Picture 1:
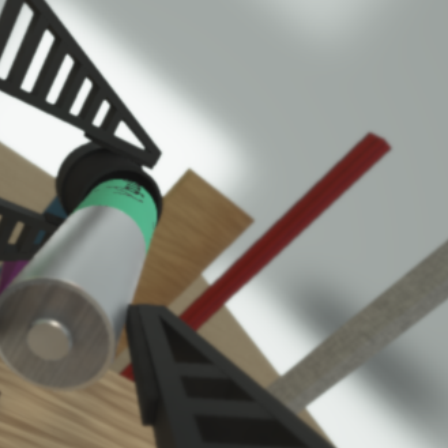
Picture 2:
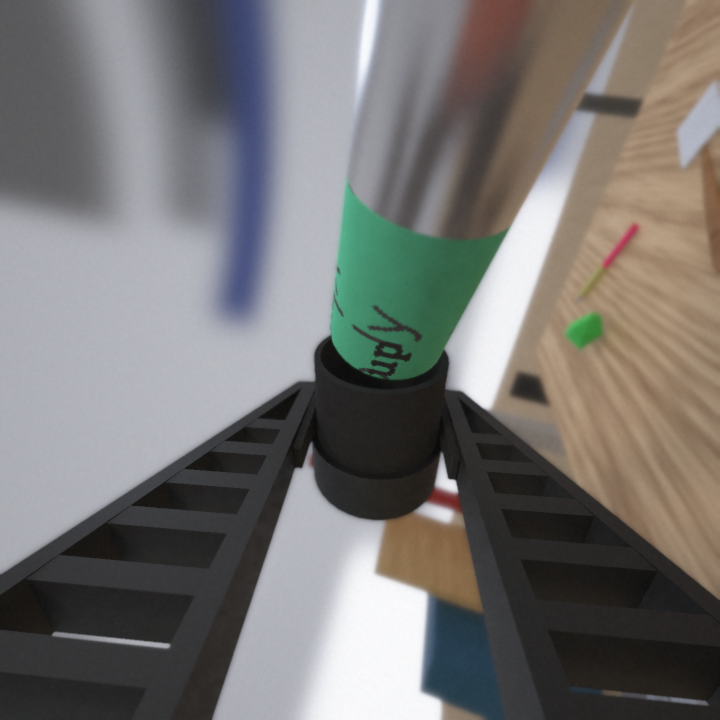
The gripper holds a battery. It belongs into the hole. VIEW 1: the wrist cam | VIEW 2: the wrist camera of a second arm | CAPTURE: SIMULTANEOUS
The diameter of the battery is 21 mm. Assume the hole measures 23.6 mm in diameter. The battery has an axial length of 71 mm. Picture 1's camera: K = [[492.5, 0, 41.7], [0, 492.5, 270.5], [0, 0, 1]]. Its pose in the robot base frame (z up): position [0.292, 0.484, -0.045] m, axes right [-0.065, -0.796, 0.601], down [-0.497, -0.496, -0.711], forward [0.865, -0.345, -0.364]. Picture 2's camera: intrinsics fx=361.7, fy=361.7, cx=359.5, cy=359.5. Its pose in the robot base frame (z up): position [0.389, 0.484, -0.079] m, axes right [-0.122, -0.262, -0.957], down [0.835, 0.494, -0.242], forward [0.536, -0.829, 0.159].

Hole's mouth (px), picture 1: (120, 209)
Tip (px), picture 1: (119, 216)
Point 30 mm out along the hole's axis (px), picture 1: (153, 247)
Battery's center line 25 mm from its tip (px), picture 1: (102, 244)
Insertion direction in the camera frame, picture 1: [-0.13, -0.42, 0.90]
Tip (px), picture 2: (387, 331)
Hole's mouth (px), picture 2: (381, 353)
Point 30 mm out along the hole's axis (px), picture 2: (391, 182)
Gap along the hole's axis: 5.6 mm
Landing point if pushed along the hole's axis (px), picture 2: (385, 358)
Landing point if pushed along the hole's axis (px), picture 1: (113, 209)

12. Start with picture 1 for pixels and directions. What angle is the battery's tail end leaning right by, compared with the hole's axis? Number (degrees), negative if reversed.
-24

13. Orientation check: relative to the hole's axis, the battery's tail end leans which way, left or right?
Left

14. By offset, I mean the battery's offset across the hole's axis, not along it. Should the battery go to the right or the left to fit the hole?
It should go to the right.

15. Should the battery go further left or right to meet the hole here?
right

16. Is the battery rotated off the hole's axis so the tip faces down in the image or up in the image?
Down

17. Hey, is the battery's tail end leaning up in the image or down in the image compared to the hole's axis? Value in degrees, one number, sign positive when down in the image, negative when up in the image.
-2
